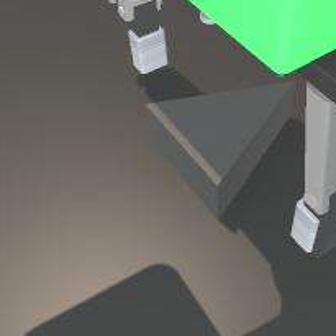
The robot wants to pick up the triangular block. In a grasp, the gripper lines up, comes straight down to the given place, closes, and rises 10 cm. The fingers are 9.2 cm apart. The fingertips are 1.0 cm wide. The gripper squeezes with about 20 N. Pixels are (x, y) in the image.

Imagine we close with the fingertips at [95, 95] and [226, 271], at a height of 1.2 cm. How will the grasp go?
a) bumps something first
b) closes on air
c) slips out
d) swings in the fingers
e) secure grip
b
